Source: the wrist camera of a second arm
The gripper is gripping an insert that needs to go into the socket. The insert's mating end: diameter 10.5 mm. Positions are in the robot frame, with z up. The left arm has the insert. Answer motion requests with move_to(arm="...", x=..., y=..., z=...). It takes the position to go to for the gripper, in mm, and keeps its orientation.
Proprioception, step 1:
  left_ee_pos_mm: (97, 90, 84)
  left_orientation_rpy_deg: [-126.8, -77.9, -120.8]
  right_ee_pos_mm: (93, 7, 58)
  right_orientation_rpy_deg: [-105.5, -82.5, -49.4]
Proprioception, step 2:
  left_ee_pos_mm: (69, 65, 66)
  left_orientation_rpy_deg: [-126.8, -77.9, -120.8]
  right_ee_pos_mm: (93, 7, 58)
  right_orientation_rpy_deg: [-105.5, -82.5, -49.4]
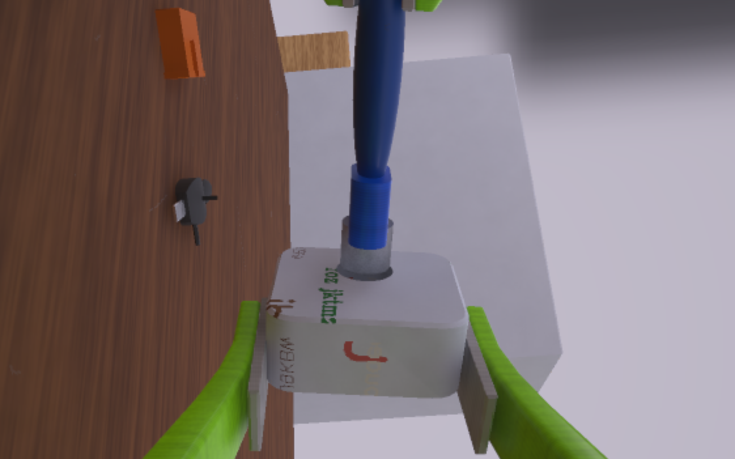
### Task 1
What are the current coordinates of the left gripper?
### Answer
(69, 65, 66)

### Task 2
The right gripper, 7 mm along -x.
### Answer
move_to(arm="right", x=86, y=7, z=58)
